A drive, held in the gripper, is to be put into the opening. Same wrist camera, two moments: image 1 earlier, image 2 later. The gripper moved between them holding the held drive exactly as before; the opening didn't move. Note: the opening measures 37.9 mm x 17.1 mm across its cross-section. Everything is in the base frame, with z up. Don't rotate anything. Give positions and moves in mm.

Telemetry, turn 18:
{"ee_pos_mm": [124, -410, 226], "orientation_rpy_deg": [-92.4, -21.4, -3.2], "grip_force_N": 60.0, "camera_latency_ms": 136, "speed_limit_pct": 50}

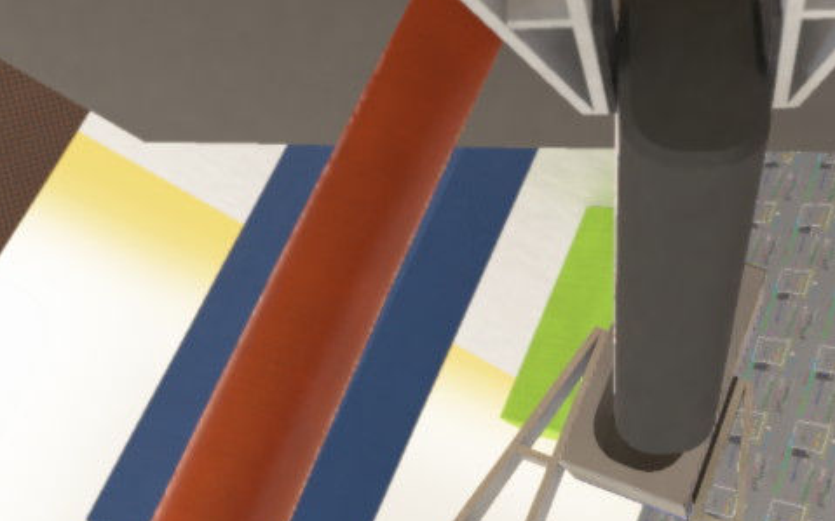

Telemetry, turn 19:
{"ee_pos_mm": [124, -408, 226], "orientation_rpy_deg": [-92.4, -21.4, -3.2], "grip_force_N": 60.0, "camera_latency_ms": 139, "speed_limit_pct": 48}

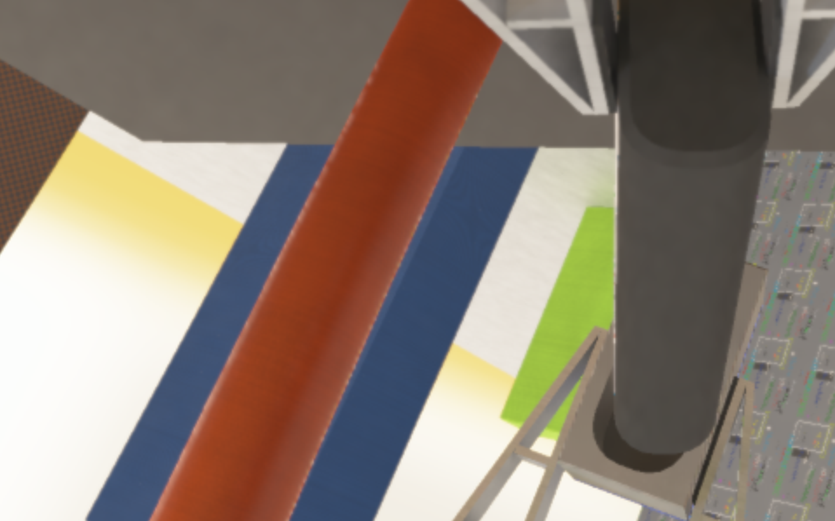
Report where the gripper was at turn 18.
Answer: [124, -410, 226]
